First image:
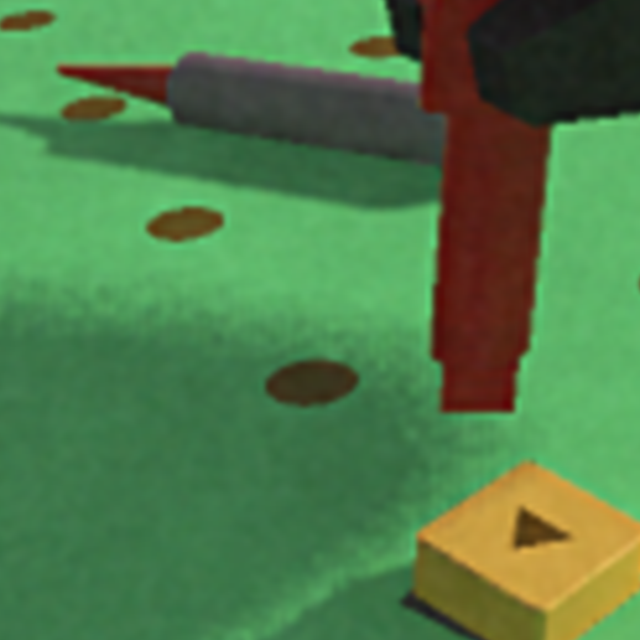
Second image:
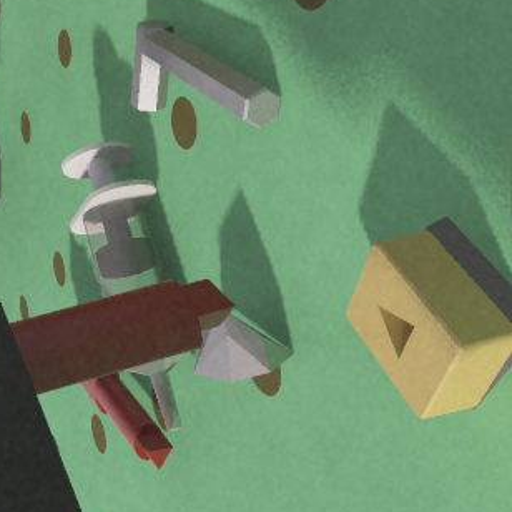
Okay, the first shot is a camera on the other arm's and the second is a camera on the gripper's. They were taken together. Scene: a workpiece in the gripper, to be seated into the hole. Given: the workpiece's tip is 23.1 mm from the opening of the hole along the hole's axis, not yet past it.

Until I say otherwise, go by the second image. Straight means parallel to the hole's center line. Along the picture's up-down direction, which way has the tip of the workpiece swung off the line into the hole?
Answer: Upward
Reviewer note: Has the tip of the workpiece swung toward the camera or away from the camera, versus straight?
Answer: The tip has swung 5° away from the camera.
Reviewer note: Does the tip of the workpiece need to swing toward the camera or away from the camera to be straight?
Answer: The tip needs to swing 5° toward the camera.
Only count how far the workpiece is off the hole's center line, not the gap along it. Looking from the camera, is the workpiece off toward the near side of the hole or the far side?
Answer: Far side
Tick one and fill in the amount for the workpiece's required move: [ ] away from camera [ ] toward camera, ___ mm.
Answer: Toward camera, 4.3 mm
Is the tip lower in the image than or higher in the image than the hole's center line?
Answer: Higher
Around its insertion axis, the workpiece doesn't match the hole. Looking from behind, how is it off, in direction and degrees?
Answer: Clockwise by 15°
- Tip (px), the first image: (475,402)
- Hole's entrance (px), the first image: (533,531)
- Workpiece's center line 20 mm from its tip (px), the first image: (490,230)
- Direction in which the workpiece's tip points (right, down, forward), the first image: [-0.10, 0.87, 0.49]
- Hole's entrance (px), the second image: (396,330)
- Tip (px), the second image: (221,303)
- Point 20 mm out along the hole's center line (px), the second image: (271,359)
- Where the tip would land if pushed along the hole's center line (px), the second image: (358,272)
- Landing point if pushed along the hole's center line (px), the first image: (463,568)
